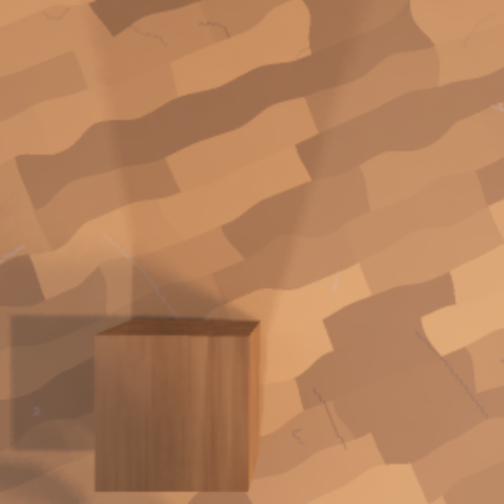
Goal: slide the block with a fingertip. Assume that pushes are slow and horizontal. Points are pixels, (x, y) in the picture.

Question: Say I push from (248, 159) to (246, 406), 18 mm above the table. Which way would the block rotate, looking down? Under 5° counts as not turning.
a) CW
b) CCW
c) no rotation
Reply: a
